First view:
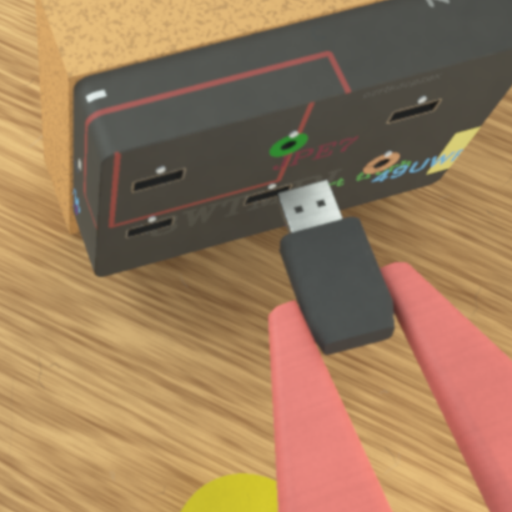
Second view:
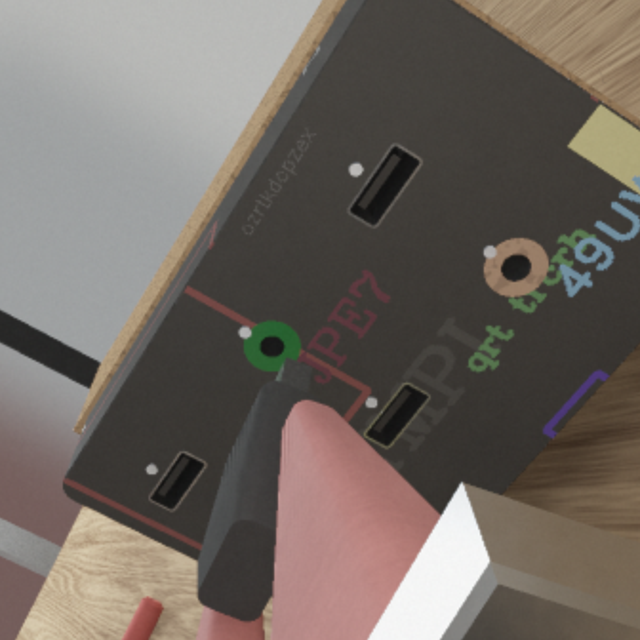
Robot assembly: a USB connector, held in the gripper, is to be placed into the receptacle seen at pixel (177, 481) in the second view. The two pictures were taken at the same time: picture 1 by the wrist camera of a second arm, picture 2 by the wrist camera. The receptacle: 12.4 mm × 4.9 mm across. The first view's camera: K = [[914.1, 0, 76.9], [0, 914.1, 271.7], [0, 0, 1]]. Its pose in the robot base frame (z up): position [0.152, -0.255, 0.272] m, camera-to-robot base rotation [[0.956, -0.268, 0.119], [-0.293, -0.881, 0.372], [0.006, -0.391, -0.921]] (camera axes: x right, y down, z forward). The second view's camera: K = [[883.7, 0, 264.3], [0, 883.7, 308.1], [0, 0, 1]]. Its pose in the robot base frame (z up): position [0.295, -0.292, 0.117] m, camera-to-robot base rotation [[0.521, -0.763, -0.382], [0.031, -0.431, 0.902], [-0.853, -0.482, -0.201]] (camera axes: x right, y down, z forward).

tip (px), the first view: (301, 190)
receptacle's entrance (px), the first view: (158, 180)
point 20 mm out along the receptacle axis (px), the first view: (187, 254)
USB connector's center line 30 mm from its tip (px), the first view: (344, 302)
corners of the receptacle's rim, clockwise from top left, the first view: (134, 182), (184, 168), (182, 178), (132, 192)
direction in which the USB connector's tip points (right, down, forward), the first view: [-0.21, -0.87, 0.45]
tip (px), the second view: (285, 390)
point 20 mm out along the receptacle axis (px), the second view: (162, 556)
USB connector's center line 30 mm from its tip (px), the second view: (257, 518)
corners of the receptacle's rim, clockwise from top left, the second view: (182, 451), (205, 463), (172, 510), (149, 498)
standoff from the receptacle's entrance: 11.1 mm
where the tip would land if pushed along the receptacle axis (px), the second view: (286, 356)
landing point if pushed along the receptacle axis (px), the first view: (284, 152)
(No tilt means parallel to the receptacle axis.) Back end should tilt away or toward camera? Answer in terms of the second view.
toward
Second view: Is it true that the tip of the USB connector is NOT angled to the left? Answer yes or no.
yes
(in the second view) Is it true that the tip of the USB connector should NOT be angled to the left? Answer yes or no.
no
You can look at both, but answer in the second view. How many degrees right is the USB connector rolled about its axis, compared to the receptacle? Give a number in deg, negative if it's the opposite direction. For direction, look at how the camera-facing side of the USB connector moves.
-10
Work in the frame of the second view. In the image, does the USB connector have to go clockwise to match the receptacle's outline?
Yes.
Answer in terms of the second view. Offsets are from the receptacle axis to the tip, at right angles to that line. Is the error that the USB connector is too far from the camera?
No
